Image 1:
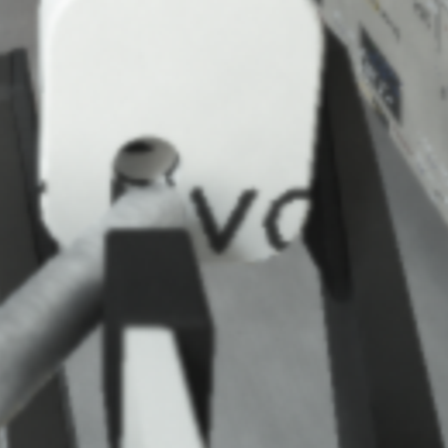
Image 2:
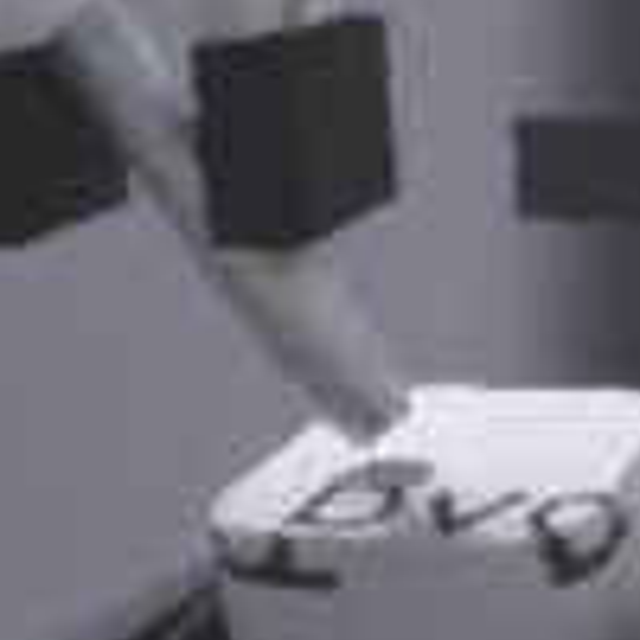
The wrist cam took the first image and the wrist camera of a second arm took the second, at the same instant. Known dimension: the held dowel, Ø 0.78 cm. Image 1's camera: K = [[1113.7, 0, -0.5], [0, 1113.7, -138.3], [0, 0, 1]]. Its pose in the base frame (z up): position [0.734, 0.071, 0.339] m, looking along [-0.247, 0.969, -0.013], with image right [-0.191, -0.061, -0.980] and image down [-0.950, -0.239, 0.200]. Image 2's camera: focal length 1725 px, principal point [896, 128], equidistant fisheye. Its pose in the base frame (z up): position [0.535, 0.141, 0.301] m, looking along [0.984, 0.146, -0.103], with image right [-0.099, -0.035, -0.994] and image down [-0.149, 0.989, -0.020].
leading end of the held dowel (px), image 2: [387, 430]
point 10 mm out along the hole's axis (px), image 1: [157, 214]
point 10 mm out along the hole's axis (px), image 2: [371, 355]
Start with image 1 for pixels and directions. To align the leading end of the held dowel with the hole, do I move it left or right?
left
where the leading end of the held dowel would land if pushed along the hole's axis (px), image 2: [394, 486]
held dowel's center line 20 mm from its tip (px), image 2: [230, 225]
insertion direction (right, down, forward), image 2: [0.04, 0.99, 0.15]
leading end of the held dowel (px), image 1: [164, 205]
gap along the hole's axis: 5 mm
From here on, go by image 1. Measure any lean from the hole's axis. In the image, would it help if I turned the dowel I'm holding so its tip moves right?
No
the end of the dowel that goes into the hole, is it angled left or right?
right
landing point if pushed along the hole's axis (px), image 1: [160, 184]
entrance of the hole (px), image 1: [147, 167]
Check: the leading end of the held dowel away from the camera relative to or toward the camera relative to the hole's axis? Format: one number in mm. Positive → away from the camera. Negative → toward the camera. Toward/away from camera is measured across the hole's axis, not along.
3
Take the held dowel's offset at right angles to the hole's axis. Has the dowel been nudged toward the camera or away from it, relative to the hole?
Away from it
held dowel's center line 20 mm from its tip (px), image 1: [72, 295]
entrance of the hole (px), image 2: [386, 475]
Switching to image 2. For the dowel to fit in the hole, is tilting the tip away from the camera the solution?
Yes
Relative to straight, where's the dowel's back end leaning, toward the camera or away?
It's leaning away from the camera.
